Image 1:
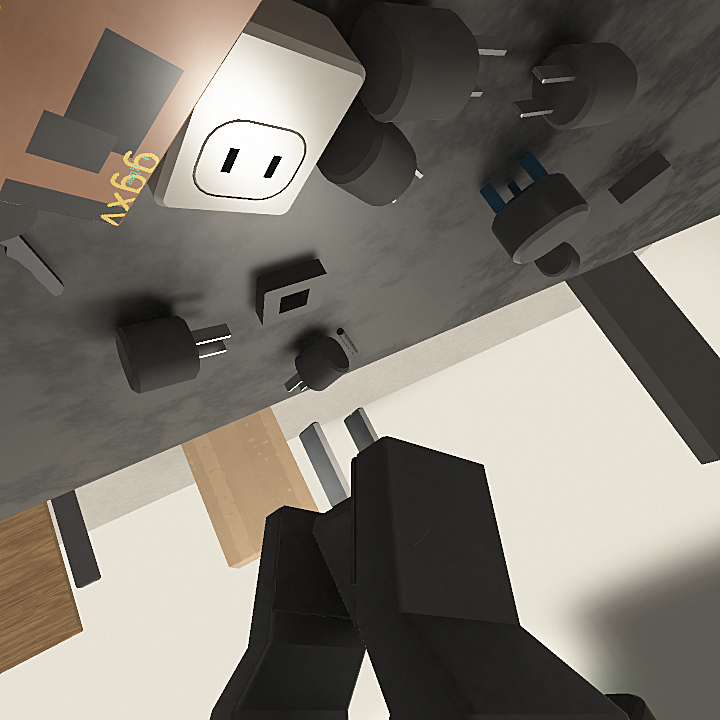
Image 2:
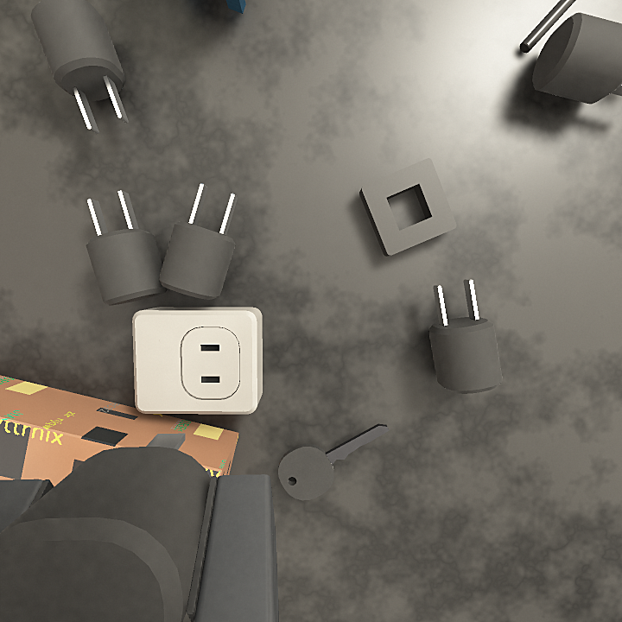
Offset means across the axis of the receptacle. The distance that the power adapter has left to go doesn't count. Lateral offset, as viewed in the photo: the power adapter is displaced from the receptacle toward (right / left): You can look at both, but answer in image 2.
Right
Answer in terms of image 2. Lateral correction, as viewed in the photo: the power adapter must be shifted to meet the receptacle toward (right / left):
Left
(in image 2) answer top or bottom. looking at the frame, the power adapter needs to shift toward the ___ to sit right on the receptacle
top
